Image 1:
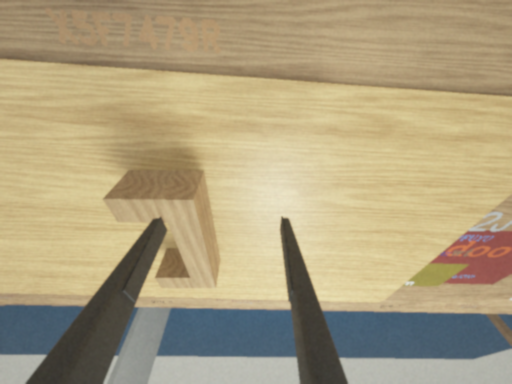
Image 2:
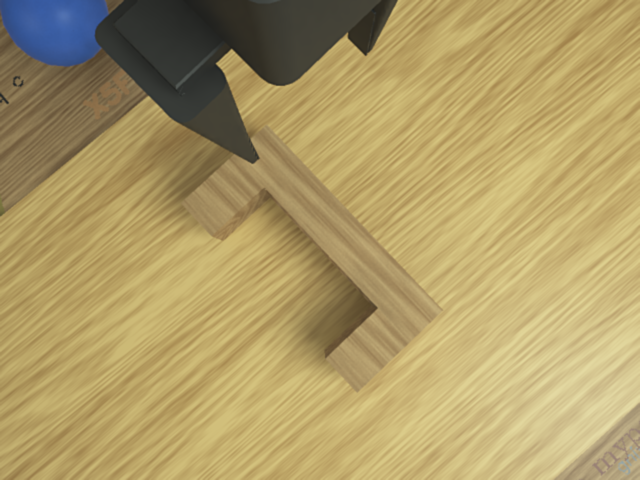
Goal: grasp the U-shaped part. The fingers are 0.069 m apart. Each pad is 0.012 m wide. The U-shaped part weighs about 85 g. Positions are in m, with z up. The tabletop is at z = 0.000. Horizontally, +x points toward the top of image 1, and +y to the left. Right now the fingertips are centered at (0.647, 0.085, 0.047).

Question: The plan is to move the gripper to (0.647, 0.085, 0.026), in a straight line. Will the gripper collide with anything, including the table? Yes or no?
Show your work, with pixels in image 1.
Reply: Path of the gripper's tip: (222, 223) to (226, 200)
Height above the table: 0.047 m to 0.026 m
After 0.015 m, a finger hits the U-shaped part at (173, 213).
Answer: Yes
